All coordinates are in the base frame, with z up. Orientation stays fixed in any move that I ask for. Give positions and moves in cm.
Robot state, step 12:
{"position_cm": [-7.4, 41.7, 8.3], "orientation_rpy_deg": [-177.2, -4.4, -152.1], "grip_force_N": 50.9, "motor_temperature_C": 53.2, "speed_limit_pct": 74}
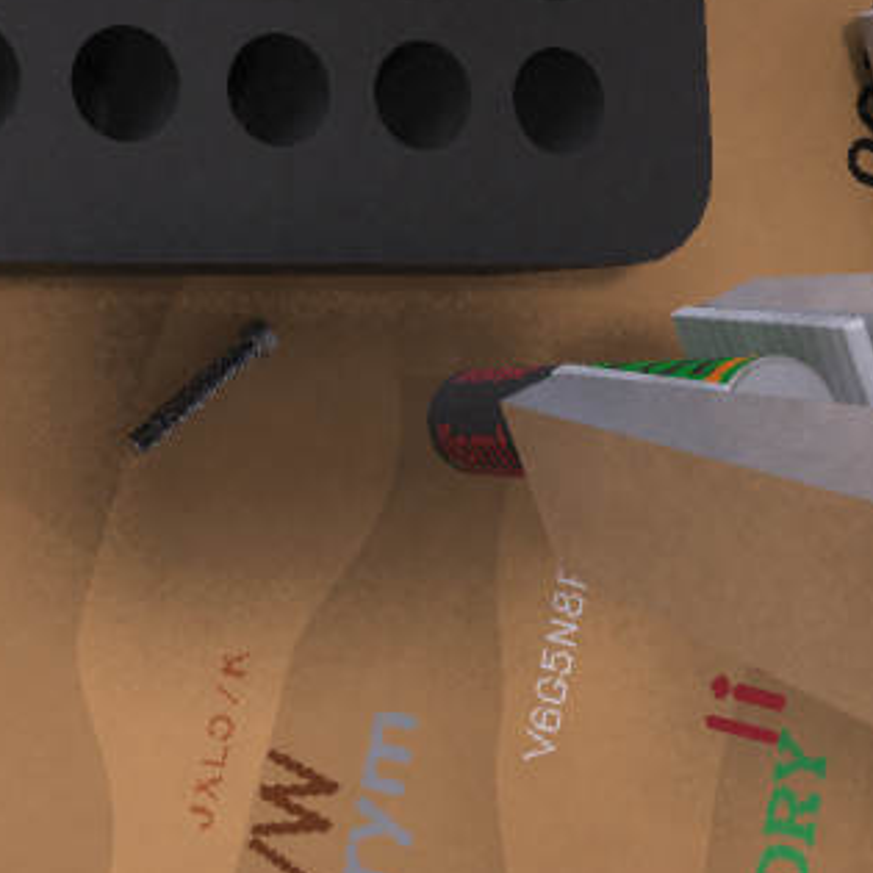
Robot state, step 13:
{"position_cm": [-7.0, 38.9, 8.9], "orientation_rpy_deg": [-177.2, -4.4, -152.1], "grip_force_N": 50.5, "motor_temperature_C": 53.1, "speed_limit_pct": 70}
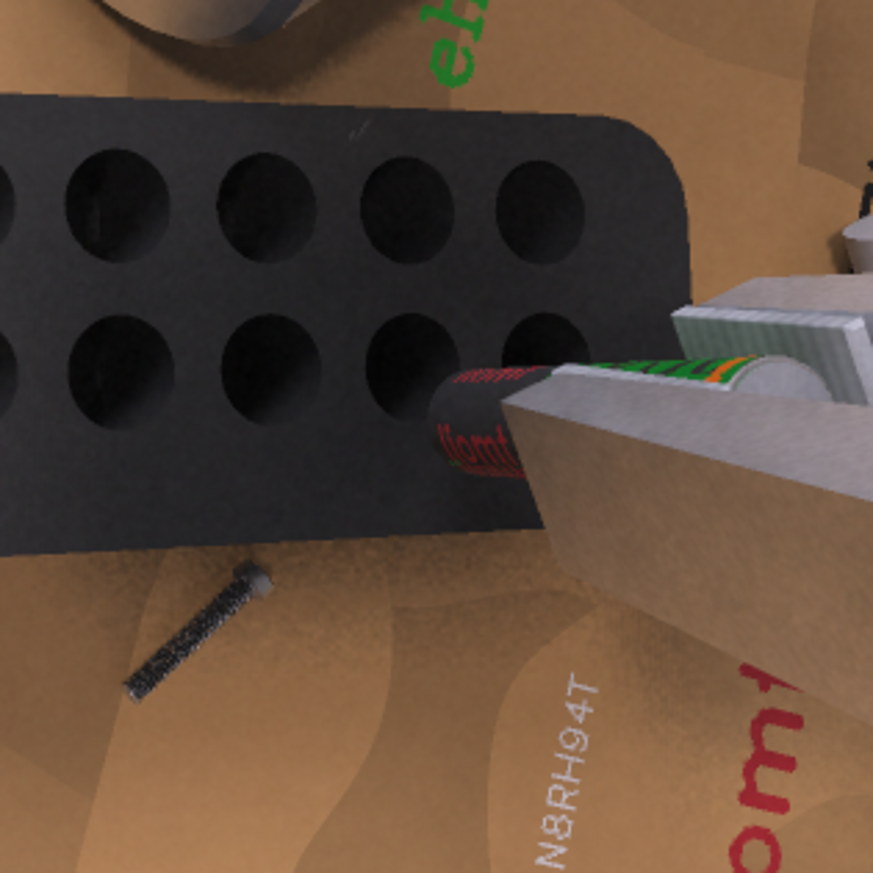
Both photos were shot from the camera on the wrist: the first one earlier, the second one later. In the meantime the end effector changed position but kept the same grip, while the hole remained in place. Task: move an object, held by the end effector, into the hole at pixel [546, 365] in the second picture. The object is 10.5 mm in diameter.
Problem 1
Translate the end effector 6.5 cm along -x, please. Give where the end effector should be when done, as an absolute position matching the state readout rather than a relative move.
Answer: [-13.5, 38.9, 8.9]

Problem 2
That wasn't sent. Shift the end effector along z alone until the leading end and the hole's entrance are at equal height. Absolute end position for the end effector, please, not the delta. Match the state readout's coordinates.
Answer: [-7.0, 38.9, 8.2]
